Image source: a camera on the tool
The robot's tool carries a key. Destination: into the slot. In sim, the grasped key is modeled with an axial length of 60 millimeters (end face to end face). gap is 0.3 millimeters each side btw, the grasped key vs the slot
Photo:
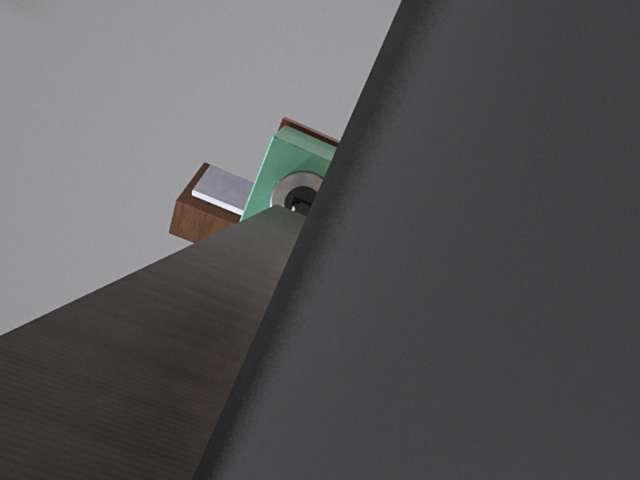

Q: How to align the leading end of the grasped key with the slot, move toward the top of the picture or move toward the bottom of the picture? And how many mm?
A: 0 mm

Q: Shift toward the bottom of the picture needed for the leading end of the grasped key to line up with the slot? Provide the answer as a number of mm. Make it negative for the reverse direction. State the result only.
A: 0

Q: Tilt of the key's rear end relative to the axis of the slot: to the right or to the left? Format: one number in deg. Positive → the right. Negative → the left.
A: 0
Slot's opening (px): [303, 204]
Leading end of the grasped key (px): [302, 206]
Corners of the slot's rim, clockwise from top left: [294, 196], [315, 205], [312, 213], [290, 204]
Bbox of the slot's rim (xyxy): [290, 196, 315, 213]
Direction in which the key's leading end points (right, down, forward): [0.00, -0.31, 0.95]
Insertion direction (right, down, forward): [0.00, -0.31, 0.95]

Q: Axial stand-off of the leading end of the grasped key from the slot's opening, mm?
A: Can't tell exactly from nearly end-on: roughly 0 to 7 mm. A look from the side would settle it.
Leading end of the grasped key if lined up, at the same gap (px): [302, 206]
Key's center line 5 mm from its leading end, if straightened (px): [301, 210]
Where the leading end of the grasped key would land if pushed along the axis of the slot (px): [302, 205]
